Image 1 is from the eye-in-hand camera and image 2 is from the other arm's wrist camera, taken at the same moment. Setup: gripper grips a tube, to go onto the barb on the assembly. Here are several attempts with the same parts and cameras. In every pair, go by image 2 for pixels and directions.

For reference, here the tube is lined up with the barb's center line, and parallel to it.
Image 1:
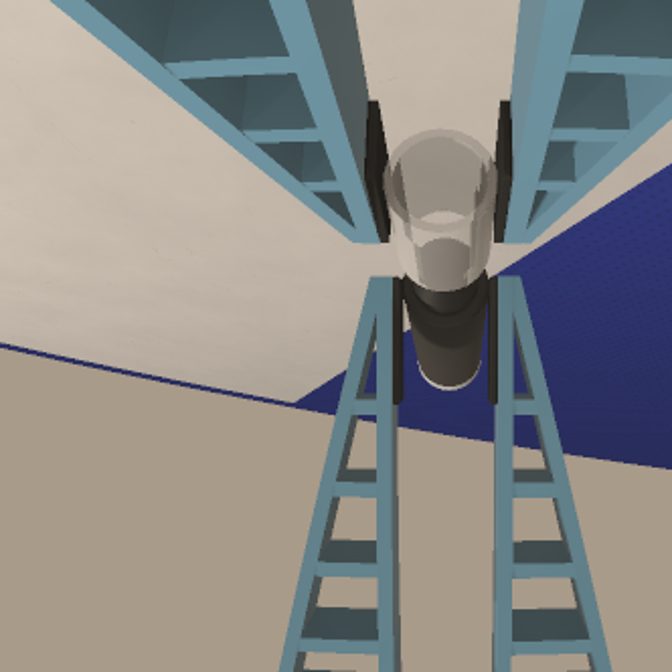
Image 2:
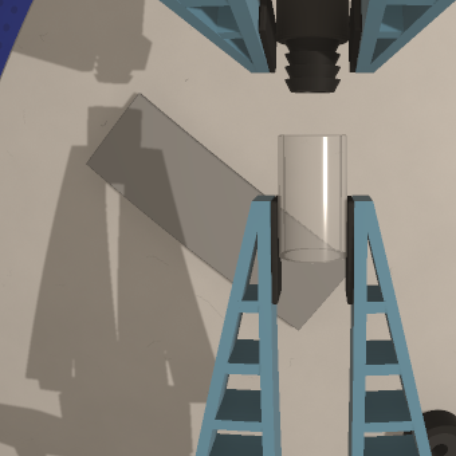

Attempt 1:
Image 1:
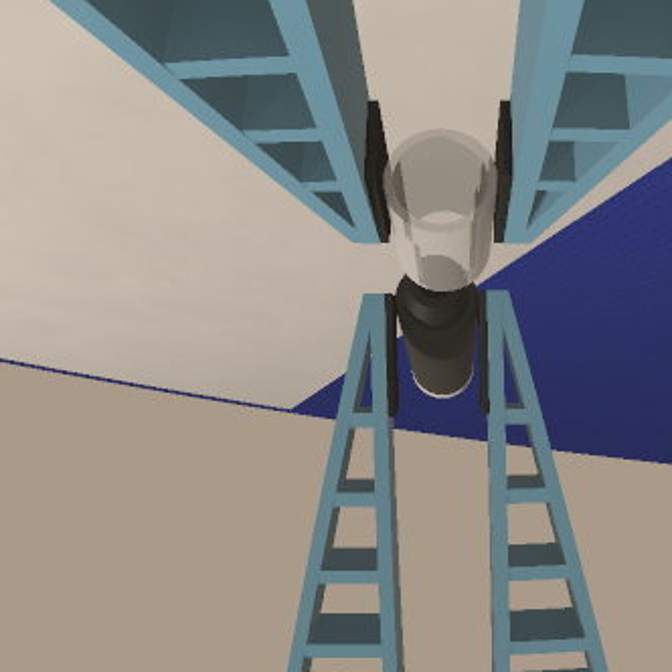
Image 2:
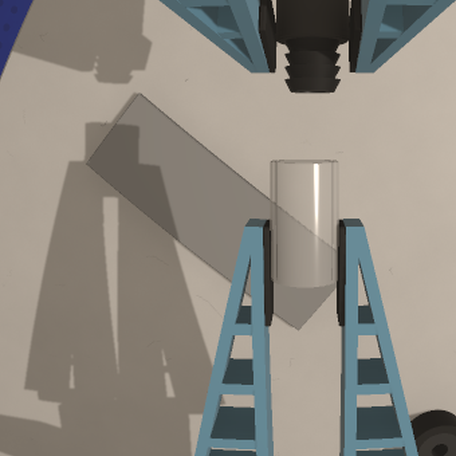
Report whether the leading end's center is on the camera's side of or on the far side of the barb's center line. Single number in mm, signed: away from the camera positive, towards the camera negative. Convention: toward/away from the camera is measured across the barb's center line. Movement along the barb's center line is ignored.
+1.5

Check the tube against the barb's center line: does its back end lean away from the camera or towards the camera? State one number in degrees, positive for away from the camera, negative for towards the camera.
0

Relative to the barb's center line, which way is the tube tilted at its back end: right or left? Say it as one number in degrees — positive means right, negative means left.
0

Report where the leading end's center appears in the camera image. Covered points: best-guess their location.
(304, 161)

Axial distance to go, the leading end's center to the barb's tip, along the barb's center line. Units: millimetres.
19.2 mm

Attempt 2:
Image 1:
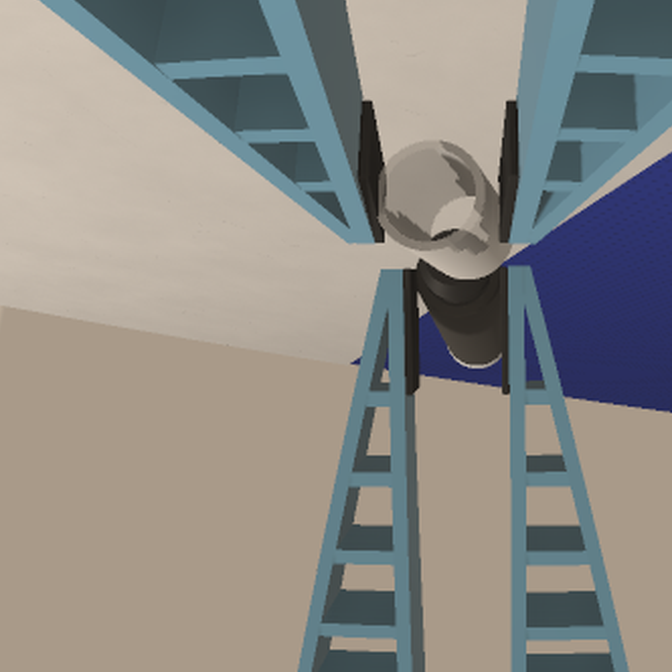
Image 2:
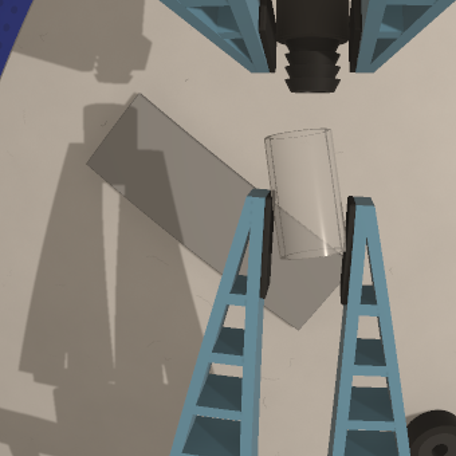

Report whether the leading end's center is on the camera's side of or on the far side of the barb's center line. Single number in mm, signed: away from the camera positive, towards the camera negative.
+2.0

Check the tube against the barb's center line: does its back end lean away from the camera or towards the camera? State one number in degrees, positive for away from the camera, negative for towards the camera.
-6

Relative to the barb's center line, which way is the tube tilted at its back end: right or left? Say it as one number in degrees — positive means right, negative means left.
+7

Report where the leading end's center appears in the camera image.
(297, 133)

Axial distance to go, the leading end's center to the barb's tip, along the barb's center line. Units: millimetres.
11.6 mm

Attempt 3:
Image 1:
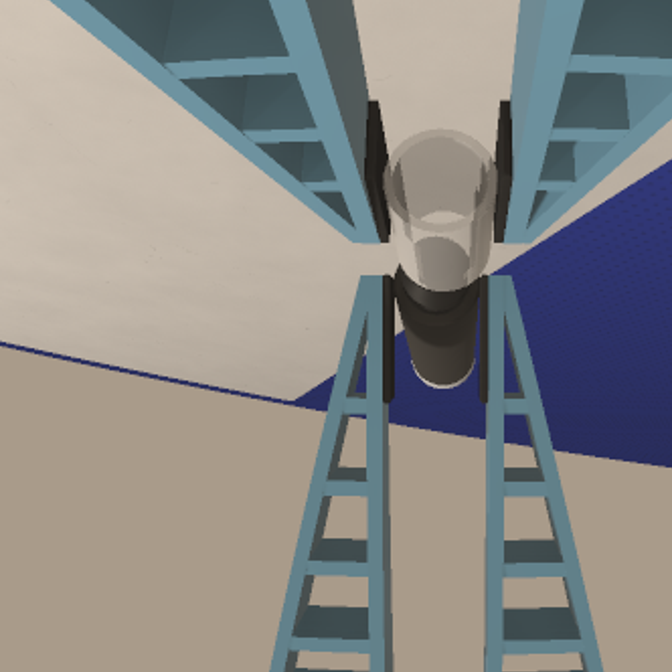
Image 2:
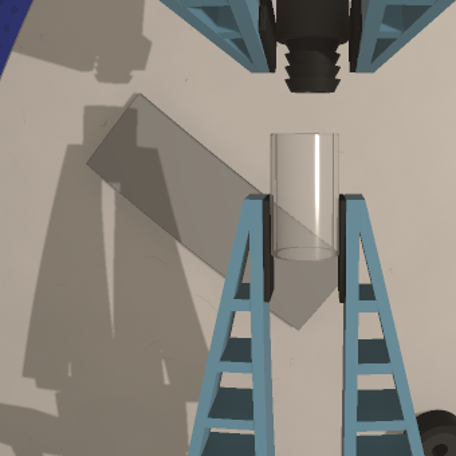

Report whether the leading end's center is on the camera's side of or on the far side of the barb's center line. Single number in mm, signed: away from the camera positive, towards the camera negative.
-0.1

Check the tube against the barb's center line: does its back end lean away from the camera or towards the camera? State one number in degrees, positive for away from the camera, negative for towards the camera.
0

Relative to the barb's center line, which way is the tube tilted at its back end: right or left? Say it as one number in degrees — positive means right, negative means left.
0

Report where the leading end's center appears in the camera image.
(304, 133)

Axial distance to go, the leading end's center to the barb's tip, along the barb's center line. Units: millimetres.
11.5 mm

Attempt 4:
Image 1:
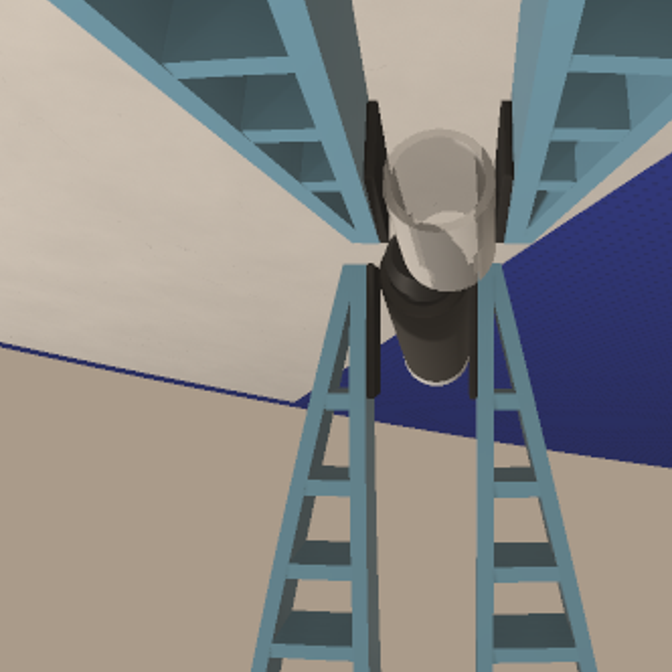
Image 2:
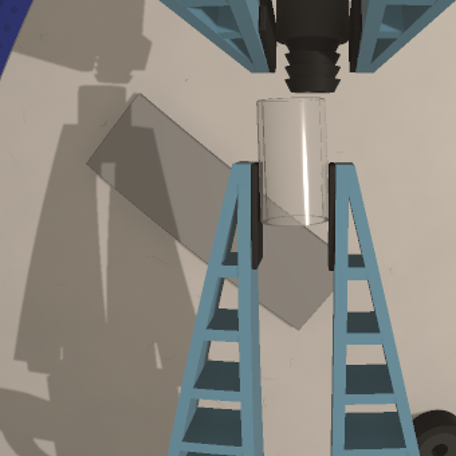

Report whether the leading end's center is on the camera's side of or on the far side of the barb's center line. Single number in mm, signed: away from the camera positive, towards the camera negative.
+0.5

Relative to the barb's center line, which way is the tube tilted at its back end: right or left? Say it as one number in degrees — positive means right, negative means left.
+2

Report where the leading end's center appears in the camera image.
(290, 99)

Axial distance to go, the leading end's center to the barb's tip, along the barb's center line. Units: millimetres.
2.1 mm
